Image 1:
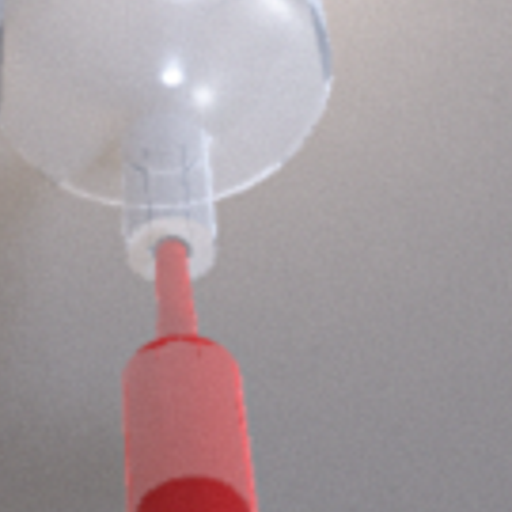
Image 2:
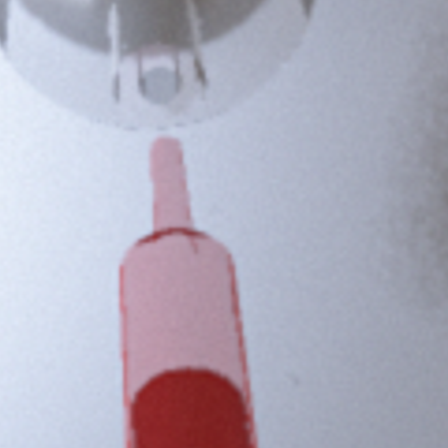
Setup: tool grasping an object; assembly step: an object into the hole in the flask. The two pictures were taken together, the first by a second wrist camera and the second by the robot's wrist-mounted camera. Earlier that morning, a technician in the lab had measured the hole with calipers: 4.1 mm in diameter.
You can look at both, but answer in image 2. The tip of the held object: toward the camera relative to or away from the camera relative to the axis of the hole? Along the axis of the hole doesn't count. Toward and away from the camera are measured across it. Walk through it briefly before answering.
Image 2: tip at (166, 147), hole at (160, 85)
Image 1: tip at (170, 252), hole at (171, 250)
Let g be the gap along the axis, d the offset away from image 2's camera, and s the offset to the right in image 2
s ≈ 0.0 mm
In image 2 it looks 5.9 mm out along the axis: 0.47 g + 0.88 d = 5.9
In image 1 it looks 0.2 mm out along the axis: 0.72 g - 0.69 d + 0.02 s = 0.2
Solving: g = 4.4 mm, d = 4.3 mm
Final answer: away
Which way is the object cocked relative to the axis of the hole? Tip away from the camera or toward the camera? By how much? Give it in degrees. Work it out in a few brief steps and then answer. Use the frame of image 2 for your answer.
If it were straight, the object would be seen about 30° from end-on
It's seen about 38° from end-on
Its tail end leans 38 - 30 = 8° away from the camera, so its tip points toward the camera
Final answer: toward, 8°
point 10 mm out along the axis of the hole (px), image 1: (176, 329)
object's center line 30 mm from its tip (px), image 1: (190, 493)
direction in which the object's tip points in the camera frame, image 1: [0.00, -0.44, 0.90]
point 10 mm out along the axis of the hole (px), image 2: (165, 137)
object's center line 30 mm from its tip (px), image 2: (186, 383)
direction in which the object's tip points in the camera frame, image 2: [0.00, -0.44, 0.90]
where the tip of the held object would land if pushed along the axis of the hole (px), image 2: (164, 125)
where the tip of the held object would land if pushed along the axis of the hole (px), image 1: (168, 219)
